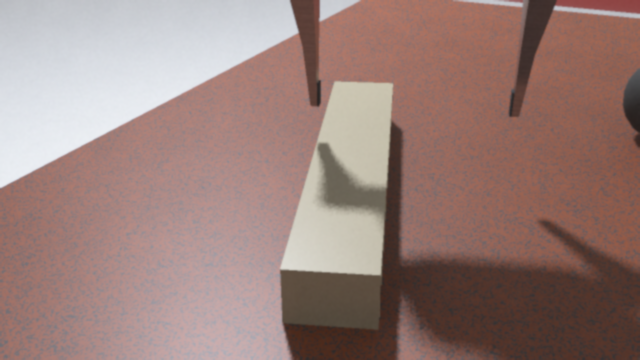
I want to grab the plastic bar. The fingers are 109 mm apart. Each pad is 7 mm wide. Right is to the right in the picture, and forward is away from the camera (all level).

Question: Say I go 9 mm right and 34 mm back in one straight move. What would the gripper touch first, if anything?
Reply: Nothing
